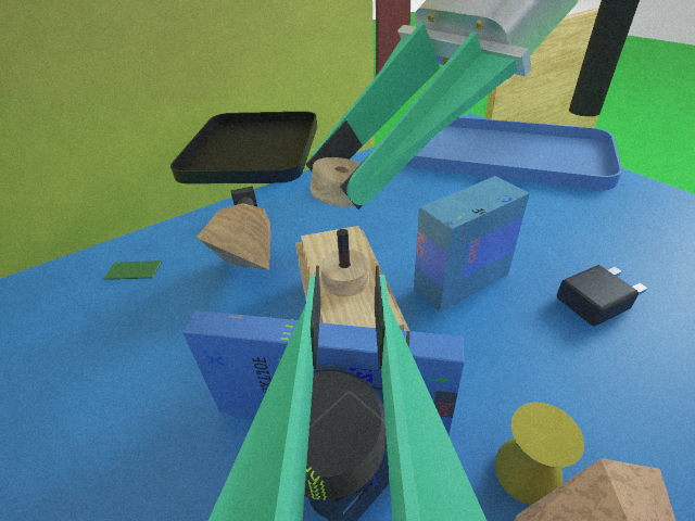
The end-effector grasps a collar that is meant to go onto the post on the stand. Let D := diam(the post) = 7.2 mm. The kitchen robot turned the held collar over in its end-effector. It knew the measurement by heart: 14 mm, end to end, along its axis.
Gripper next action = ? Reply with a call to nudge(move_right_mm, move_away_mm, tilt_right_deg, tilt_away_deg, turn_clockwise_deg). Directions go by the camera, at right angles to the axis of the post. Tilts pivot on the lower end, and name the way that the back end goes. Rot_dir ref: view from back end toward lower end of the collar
nudge(0.6, 3.5, -12, -3, 0)
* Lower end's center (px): (338, 192)
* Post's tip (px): (342, 232)
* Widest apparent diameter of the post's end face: 12 px
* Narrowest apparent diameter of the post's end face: 7 px
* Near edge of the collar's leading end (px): (339, 206)
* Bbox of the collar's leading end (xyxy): [310, 179, 365, 207]
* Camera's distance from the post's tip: 25.6 cm
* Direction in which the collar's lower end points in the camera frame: [-0.16, 0.79, 0.58]
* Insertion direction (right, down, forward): [0.05, 0.77, 0.64]
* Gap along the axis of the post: 30.0 mm
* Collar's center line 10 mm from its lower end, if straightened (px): (337, 176)
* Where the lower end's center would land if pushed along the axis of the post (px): (341, 235)
